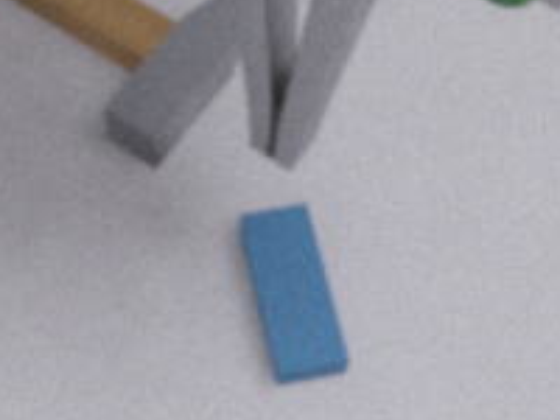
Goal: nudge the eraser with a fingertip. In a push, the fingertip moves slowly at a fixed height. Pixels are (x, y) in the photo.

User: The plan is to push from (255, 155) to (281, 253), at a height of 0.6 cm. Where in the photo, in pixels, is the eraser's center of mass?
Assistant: (292, 293)

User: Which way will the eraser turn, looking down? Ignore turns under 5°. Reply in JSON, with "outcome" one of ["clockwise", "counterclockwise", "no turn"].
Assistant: {"outcome": "no turn"}
